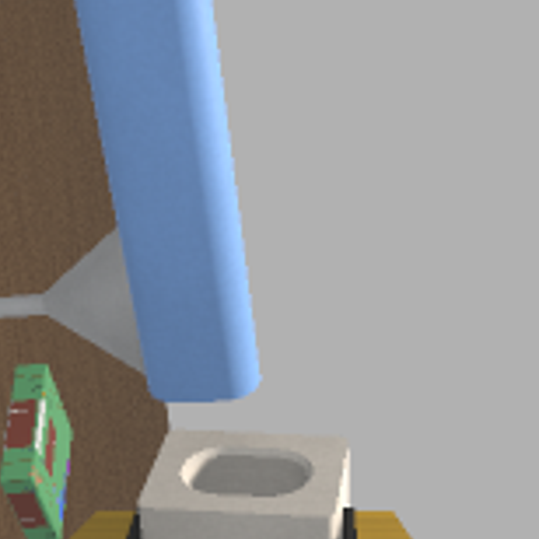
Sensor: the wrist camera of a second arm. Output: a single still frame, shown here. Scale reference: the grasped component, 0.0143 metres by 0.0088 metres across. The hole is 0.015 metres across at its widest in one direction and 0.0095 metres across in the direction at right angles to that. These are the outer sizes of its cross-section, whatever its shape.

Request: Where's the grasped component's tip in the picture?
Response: [204, 382]
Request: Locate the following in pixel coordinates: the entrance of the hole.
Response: [247, 470]
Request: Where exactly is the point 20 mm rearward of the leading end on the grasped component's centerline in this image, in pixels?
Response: [181, 239]
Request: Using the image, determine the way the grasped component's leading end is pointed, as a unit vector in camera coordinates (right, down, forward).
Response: [0.08, 0.82, 0.57]
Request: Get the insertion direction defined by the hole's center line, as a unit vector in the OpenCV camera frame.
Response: [0.02, 0.86, 0.51]
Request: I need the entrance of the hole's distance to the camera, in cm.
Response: 15.3 cm
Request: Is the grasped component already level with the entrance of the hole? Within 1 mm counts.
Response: No
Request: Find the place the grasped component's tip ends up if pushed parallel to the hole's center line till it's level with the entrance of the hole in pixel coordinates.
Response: [208, 434]
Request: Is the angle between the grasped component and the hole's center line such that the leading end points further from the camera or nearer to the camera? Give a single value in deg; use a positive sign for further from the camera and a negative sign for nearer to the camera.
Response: +4
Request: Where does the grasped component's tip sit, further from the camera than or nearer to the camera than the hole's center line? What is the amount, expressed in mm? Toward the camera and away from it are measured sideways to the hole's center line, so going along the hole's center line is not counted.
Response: 9 mm further
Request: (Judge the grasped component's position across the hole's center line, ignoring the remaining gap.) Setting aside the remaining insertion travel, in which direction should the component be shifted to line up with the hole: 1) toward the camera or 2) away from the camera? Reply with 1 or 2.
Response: 1
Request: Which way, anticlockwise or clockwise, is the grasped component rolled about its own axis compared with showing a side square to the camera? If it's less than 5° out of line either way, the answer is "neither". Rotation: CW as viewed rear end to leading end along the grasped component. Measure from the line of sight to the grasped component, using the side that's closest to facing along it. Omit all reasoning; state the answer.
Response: Clockwise
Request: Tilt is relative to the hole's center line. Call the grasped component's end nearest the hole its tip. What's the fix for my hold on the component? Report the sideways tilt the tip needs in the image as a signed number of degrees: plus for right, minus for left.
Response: -4°
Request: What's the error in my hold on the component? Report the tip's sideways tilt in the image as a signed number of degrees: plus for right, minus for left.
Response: 4°
